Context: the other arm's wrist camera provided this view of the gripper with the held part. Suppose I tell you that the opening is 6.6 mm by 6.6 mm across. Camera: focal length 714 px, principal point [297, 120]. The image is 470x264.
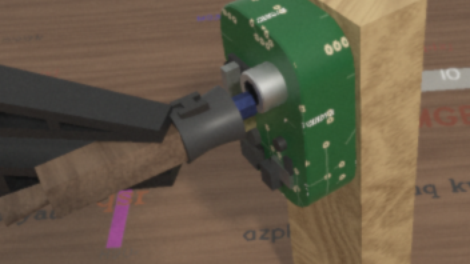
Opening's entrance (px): [251, 93]
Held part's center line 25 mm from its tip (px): [158, 143]
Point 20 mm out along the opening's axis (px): [180, 126]
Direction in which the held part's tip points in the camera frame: [0.86, -0.40, 0.31]
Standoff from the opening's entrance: 0.8 mm
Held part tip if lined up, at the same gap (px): [248, 94]
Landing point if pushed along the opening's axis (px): [254, 101]
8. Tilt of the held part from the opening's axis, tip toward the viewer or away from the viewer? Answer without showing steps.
Toward
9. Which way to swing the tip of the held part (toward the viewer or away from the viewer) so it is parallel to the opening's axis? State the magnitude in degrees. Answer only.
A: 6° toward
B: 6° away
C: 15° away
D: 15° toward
B
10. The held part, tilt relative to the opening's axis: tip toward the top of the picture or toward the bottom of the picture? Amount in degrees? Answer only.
1° down
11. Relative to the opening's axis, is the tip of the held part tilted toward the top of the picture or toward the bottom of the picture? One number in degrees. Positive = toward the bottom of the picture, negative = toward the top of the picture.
1
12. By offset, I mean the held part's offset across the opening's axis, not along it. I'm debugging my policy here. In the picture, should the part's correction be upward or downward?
Upward
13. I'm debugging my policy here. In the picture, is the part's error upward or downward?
Downward
